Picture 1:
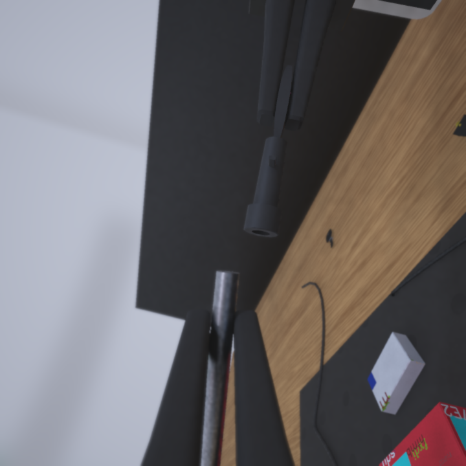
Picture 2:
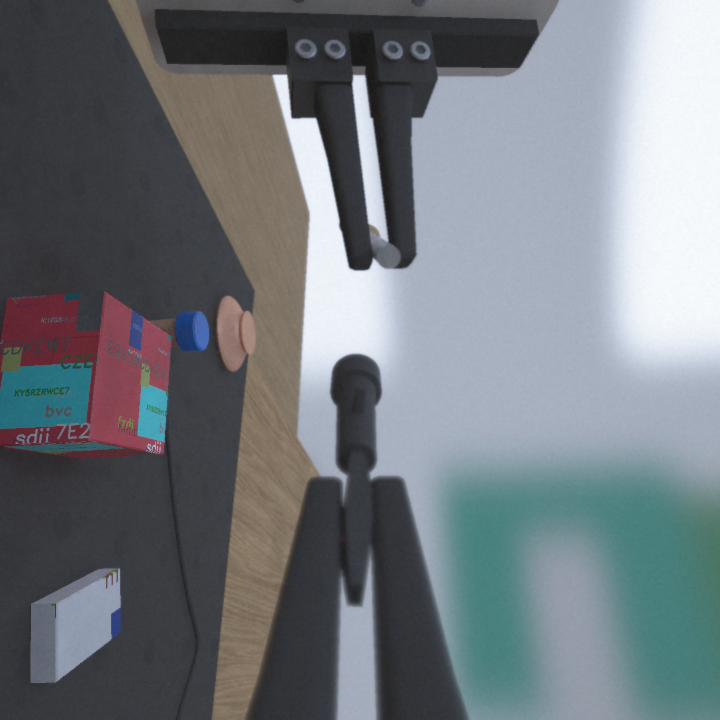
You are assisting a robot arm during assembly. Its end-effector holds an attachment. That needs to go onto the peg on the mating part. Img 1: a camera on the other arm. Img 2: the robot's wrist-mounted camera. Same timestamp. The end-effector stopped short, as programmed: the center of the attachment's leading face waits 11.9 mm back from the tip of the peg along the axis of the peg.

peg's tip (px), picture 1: (228, 272)
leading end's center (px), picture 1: (260, 232)
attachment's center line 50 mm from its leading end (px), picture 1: (283, 100)
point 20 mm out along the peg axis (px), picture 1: (235, 194)
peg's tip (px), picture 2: (388, 257)
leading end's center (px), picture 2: (356, 374)
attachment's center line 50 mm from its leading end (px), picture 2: (356, 526)
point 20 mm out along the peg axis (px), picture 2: (401, 268)
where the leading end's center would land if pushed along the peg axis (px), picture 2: (352, 359)
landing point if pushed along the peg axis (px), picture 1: (257, 268)
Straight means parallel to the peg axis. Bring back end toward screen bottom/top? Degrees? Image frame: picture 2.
Toward screen top, 9°
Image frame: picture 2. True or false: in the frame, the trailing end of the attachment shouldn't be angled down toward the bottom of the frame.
True
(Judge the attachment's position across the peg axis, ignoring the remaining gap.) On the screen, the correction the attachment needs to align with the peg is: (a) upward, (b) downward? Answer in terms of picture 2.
(a) upward
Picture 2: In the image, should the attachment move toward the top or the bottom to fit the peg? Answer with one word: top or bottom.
top
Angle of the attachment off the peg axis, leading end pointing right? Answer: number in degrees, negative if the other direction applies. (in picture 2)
5
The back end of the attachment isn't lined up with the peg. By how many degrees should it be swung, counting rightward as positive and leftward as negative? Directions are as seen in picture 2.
+5°
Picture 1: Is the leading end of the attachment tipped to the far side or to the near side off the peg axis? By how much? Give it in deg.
near side, 10 degrees
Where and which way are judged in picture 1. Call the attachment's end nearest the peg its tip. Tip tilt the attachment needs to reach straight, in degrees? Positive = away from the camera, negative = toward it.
+10°
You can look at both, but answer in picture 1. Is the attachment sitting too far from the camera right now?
Yes
